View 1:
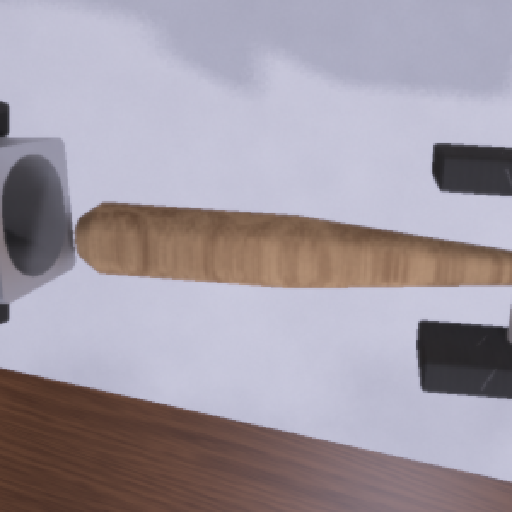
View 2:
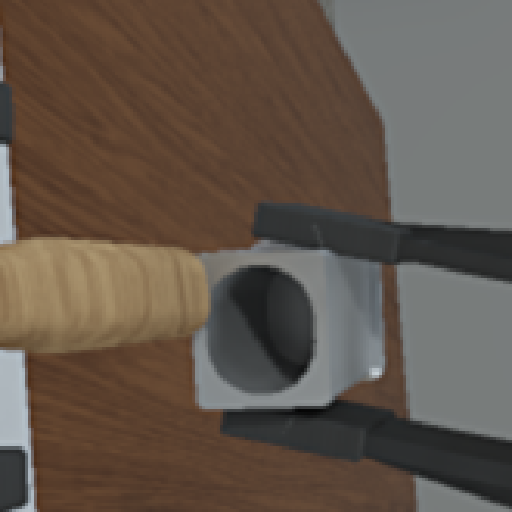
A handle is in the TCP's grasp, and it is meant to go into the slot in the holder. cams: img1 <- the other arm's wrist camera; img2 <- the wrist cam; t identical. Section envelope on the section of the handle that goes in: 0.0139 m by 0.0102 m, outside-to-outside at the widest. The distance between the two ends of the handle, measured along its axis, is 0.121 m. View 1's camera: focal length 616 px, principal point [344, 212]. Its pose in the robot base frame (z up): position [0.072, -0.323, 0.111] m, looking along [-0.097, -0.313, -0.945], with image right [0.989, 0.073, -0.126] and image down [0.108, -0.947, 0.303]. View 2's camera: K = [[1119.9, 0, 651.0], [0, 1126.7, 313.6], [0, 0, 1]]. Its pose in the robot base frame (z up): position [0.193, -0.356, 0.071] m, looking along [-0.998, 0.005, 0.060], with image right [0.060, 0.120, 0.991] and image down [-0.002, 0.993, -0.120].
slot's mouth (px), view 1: [36, 215]
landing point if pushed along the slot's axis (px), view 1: [74, 236]
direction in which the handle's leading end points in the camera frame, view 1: [-1.00, -0.07, 0.06]
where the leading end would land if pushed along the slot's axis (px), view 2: [189, 291]
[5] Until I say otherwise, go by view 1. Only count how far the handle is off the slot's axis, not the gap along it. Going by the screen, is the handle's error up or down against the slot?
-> The error is down on the screen.
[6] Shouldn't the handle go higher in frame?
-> Yes
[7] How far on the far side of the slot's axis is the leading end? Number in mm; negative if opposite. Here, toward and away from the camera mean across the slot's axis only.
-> 12.1
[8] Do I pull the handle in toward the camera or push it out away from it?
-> Pull it in toward the camera, 12.1 mm.
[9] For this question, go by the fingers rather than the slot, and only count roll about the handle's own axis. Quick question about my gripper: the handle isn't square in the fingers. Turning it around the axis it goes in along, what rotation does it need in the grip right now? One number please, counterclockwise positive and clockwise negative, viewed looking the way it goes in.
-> -7°
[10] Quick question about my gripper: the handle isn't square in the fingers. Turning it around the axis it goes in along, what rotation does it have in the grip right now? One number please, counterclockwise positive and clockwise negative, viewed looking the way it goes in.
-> 7°
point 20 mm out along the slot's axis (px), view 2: [220, 344]
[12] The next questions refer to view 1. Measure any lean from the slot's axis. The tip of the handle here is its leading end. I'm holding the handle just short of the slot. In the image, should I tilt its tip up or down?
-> Down
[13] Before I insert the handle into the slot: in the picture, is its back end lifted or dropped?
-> Dropped
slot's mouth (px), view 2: [260, 330]
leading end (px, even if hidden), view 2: [185, 292]
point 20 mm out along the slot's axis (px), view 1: [148, 218]
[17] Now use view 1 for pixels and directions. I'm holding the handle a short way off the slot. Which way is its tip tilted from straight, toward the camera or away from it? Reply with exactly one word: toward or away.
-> toward
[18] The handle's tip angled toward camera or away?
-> toward
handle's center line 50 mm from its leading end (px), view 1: [346, 256]
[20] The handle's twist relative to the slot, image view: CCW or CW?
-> CCW
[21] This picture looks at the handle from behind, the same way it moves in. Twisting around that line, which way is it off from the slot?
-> Counterclockwise.
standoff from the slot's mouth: 1.8 mm
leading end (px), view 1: [83, 236]
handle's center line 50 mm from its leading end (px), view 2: [7, 296]
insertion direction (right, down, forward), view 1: [-0.99, -0.03, 0.11]
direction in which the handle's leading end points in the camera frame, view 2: [-0.01, -0.03, 1.00]
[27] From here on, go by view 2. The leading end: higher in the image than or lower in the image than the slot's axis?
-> higher
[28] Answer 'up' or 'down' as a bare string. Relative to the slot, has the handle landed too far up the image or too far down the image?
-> up
